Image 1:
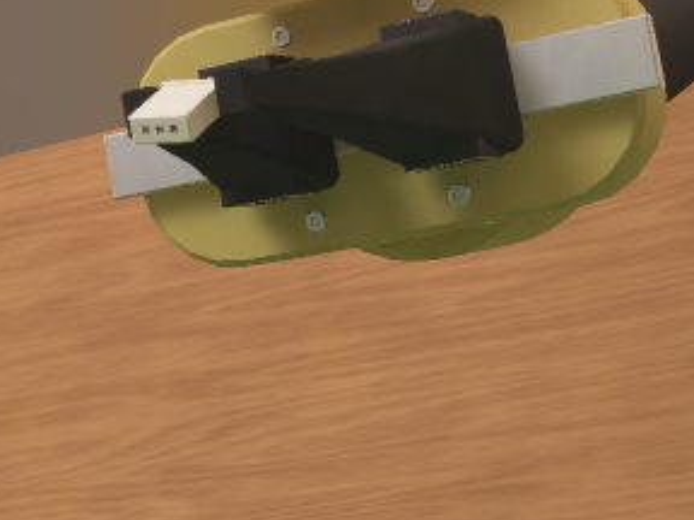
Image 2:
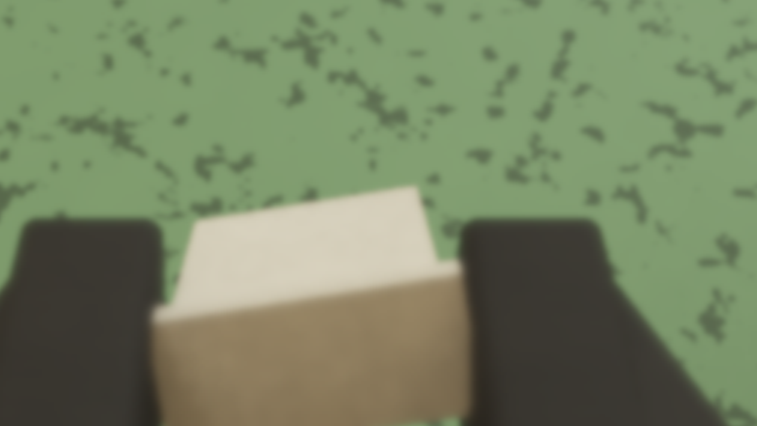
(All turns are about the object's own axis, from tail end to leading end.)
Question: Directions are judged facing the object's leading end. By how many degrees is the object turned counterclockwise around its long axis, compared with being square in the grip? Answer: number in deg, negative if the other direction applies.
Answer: -9
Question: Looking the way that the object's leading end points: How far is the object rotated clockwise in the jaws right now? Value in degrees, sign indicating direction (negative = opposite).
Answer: -9
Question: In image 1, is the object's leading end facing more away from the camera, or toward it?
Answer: Toward
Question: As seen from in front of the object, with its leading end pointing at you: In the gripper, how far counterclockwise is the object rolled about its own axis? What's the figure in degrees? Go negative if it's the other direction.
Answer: -9
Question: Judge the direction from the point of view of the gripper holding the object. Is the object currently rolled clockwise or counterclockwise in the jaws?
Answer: Counterclockwise
